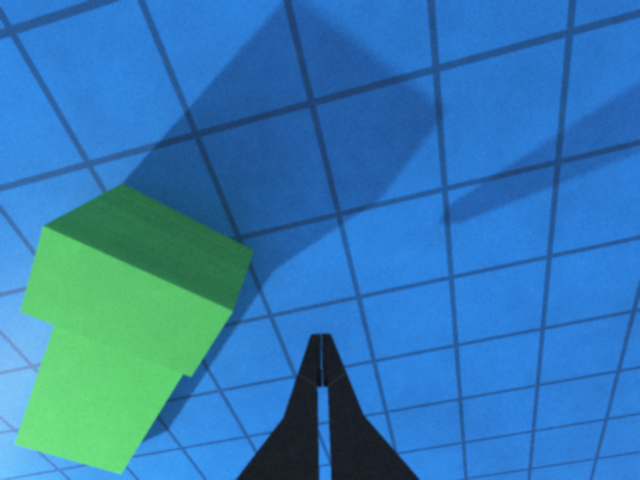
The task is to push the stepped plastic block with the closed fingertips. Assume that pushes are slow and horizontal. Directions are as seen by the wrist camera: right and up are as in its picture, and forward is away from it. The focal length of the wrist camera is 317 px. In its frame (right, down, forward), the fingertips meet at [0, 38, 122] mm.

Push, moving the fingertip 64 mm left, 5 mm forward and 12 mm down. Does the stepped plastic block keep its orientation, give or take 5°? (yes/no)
yes

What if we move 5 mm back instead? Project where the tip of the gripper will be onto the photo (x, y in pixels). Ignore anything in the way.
[321, 342]

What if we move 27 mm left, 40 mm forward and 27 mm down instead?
[269, 365]

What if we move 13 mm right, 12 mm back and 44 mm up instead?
[357, 222]
